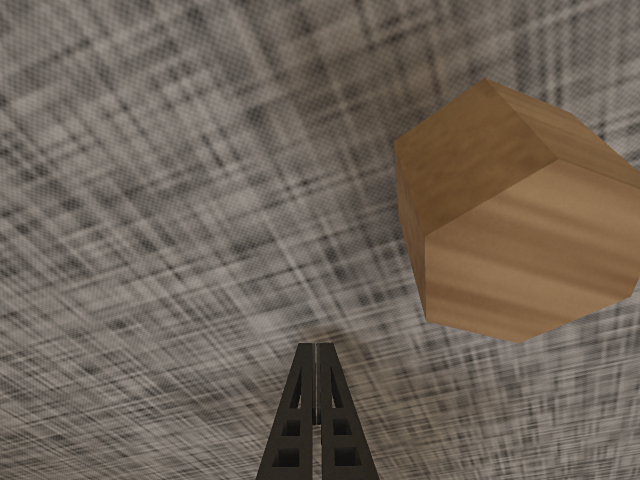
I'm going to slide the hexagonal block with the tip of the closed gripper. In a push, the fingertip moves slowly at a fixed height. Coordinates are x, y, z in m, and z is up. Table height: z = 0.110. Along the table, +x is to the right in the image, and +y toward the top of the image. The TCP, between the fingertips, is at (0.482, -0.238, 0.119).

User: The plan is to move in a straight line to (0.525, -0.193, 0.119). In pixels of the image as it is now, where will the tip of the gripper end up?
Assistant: (501, 233)

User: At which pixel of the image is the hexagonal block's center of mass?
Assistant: (501, 212)

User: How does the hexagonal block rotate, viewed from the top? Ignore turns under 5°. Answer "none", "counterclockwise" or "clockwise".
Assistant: counterclockwise
